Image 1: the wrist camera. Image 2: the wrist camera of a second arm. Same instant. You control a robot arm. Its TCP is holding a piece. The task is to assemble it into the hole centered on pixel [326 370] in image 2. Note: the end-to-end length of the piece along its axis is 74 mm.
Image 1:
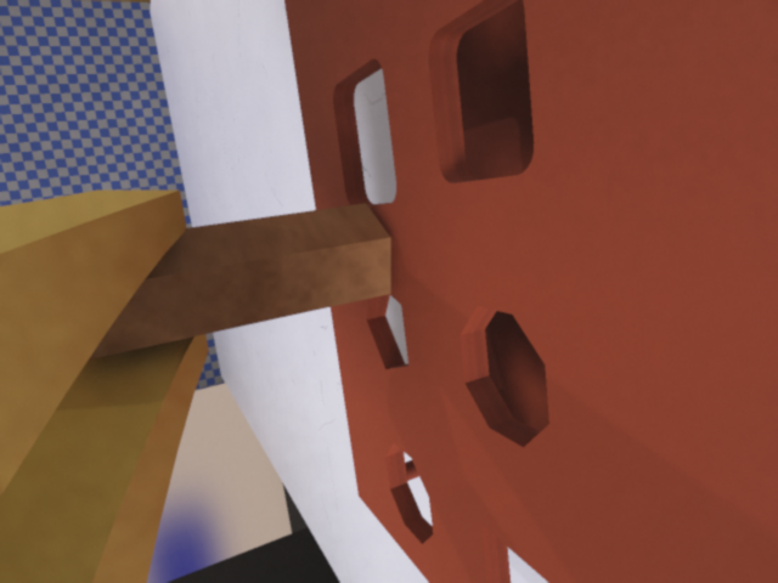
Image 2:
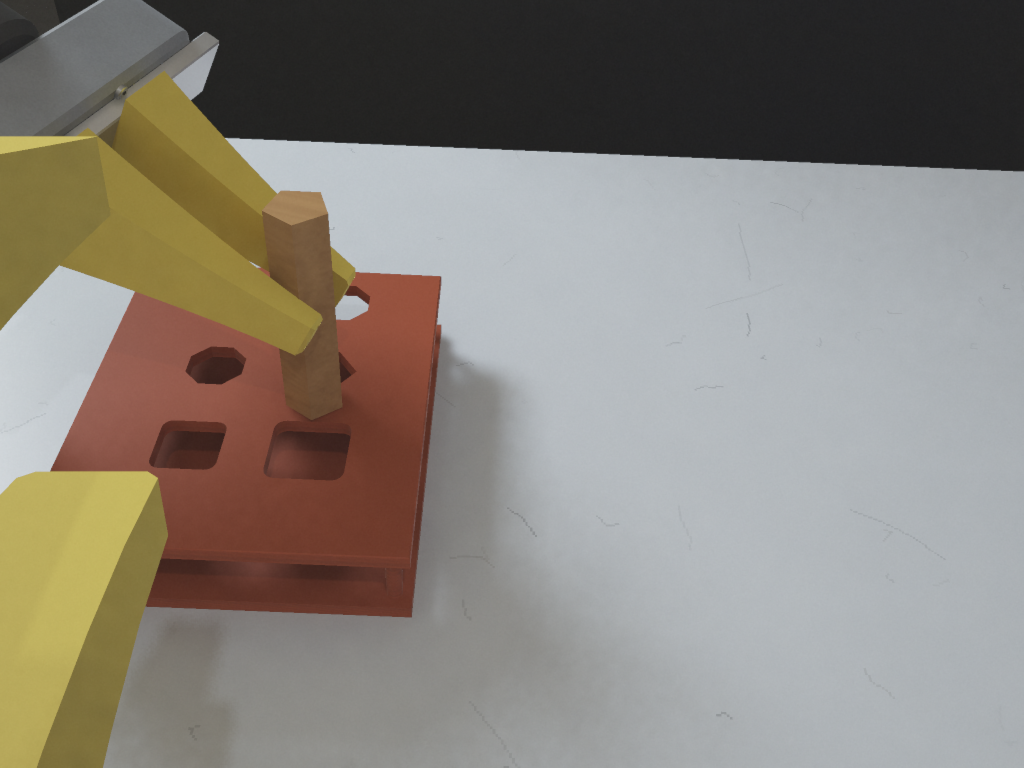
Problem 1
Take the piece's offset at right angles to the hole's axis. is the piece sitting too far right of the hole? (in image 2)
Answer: no

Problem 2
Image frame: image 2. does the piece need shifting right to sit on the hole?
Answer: yes

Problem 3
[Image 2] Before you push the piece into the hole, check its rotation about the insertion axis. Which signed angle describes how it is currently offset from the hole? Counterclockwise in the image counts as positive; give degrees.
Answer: -16.8°

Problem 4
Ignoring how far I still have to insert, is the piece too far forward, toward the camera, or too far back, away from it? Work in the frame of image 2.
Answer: It's too far forward.
